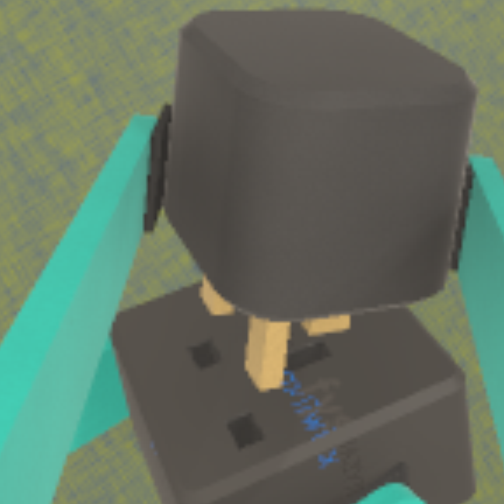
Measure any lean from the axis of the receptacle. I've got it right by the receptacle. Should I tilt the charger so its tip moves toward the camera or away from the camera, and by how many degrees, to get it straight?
Tip away from the camera, 5.9°
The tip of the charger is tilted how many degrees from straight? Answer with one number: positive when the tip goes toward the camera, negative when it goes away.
+5.9°
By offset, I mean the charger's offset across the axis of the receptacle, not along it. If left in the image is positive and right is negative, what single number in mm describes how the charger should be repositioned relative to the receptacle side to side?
+4.4 mm
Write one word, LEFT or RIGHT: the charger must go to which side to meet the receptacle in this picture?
LEFT
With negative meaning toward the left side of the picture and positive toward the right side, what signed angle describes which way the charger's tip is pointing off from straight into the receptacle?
-15.3°
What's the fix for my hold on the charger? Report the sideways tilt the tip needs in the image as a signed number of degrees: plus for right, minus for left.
15.3°
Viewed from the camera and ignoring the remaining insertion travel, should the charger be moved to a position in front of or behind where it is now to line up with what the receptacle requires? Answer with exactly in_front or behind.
behind
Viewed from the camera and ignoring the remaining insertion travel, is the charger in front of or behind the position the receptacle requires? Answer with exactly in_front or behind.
in_front
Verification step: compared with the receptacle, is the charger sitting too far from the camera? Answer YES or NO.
NO
